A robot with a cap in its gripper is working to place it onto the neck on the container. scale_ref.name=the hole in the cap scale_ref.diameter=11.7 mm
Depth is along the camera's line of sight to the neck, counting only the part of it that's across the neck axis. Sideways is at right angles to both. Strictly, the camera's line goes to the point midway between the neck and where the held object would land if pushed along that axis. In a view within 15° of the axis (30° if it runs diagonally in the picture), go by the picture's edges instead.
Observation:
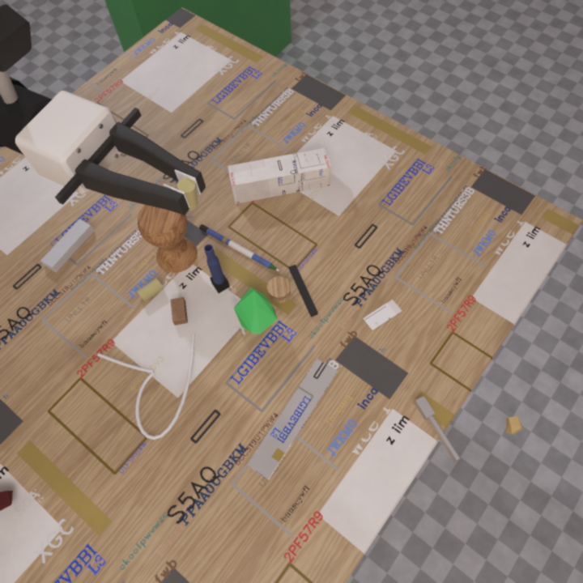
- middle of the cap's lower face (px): (189, 203)
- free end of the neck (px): (208, 247)
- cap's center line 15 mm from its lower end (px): (187, 194)
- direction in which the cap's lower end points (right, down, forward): [-0.07, 0.44, 0.89]
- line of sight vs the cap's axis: 36°
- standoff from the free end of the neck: 87 mm
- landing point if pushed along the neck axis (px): (205, 249)
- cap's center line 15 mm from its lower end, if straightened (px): (186, 194)
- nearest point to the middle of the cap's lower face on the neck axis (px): (192, 201)

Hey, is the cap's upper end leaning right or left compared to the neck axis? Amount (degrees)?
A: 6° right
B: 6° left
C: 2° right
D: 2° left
A
